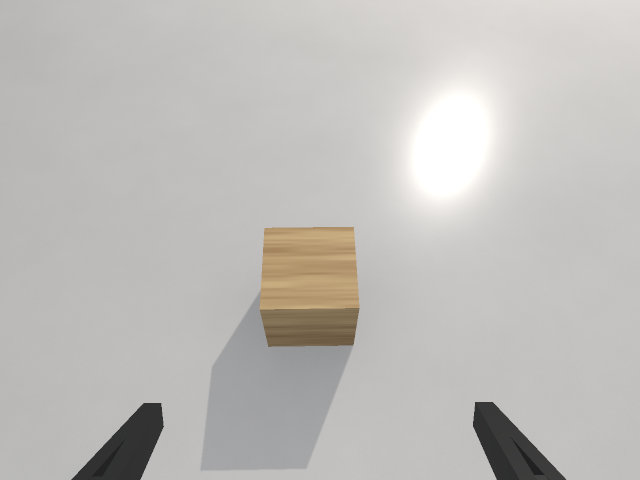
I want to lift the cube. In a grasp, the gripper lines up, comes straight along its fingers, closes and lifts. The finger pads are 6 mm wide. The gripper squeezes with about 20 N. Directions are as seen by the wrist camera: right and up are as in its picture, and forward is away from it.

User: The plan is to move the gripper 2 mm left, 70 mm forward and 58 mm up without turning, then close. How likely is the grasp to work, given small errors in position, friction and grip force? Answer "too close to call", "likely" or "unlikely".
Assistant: unlikely
